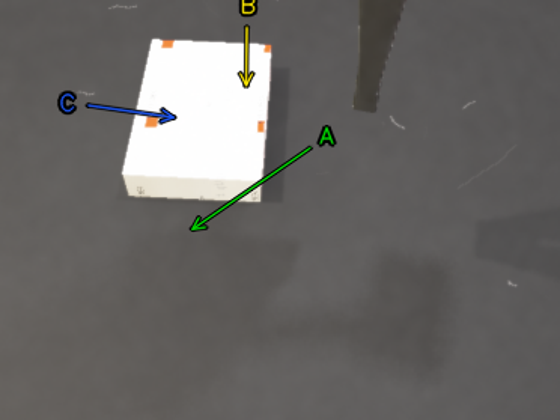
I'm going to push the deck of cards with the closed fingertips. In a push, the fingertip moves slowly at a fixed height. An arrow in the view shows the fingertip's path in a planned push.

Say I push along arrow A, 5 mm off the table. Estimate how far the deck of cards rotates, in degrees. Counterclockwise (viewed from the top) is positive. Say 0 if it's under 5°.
-27
